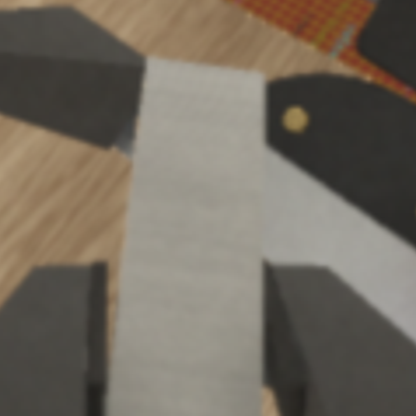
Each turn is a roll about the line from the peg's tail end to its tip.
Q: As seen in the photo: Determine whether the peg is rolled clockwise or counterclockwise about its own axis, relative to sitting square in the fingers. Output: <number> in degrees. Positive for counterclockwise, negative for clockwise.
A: -6
